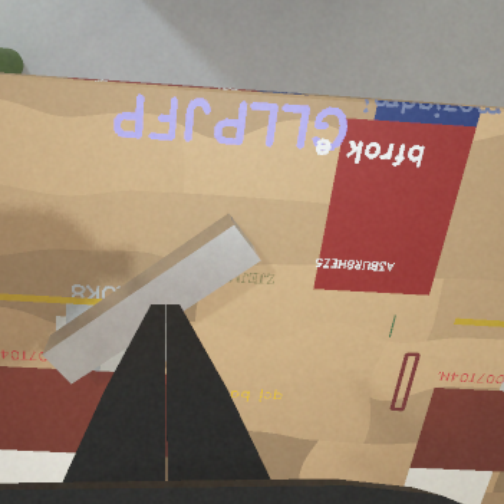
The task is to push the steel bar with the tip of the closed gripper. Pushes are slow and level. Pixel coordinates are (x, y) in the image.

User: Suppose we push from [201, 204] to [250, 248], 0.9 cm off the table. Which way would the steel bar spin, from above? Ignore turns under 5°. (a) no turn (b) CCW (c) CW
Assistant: c
